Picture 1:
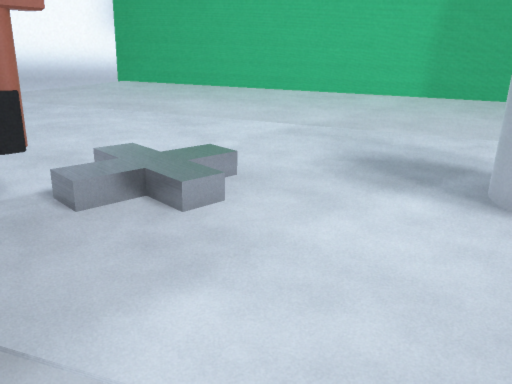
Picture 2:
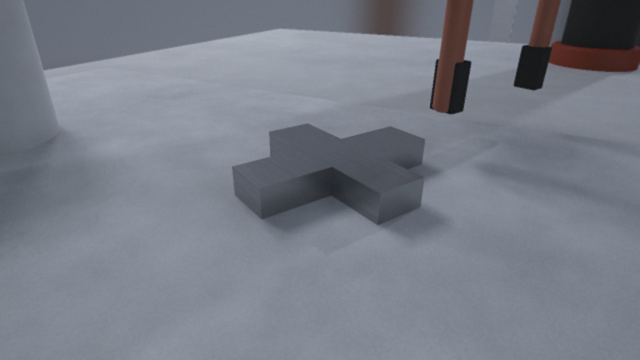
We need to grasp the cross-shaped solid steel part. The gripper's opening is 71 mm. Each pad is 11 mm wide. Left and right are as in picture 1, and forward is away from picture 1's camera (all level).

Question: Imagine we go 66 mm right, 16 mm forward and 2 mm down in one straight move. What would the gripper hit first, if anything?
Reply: Nothing
